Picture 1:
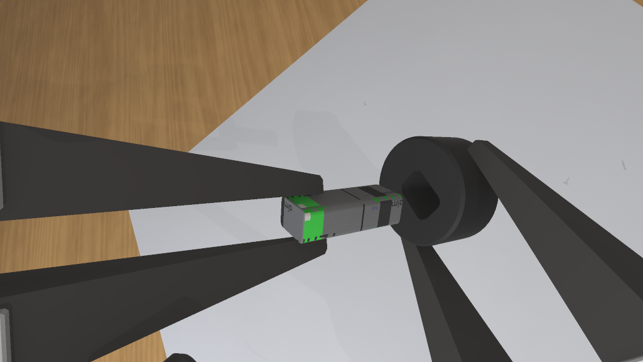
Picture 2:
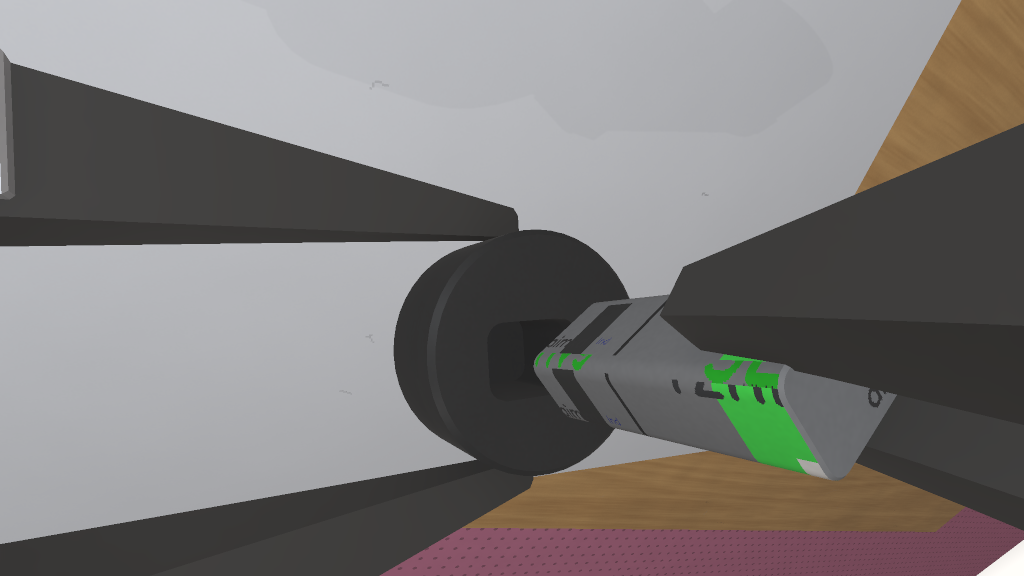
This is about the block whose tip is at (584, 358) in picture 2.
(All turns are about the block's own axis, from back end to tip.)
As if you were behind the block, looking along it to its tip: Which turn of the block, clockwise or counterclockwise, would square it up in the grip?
Counterclockwise

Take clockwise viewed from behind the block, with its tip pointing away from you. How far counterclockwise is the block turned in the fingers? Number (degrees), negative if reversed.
-19

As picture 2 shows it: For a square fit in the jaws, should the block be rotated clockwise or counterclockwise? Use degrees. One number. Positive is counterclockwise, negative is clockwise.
19
